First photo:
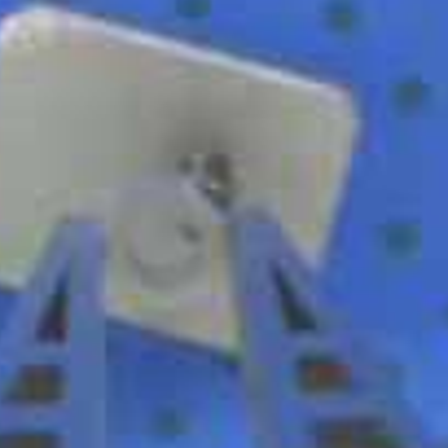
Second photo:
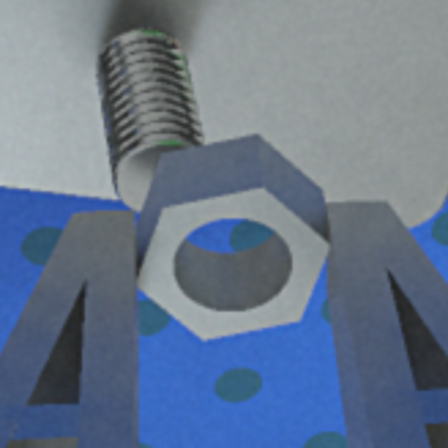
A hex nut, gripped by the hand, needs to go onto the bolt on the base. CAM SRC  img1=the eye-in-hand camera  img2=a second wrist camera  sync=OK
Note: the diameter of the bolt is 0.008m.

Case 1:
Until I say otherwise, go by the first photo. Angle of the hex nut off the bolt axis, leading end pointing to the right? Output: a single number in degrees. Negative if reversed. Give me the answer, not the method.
-7
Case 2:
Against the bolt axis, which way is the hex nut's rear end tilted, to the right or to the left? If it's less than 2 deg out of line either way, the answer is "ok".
Right
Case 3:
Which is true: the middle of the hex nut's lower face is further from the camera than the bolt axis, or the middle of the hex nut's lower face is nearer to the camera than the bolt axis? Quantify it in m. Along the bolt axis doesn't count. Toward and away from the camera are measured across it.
Further, 0.0014 m
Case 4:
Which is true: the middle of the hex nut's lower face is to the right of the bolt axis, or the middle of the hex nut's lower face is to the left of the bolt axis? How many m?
Left, 0.0043 m
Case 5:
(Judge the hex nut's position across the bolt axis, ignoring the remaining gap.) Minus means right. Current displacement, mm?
4.3 mm
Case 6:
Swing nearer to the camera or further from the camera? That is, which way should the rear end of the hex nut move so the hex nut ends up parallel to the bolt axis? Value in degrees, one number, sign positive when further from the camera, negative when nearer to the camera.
-3
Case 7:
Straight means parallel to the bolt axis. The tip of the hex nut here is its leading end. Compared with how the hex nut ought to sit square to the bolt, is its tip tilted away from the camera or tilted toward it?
Toward it
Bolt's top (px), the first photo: [204, 214]
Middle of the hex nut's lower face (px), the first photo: [163, 230]
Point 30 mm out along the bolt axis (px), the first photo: [191, 312]
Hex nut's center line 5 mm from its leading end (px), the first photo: [165, 248]
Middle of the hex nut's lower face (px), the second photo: [228, 207]
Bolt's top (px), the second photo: [162, 180]
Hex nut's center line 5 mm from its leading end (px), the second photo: [231, 249]
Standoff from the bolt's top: 0.0044 m
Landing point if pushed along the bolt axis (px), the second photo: [219, 168]
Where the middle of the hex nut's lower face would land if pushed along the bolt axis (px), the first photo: [166, 218]
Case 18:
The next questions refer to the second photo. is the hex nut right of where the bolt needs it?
yes
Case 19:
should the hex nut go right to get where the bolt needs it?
no
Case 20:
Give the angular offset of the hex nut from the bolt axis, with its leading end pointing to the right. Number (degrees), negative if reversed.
5
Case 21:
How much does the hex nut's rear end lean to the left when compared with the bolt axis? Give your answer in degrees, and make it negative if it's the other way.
5
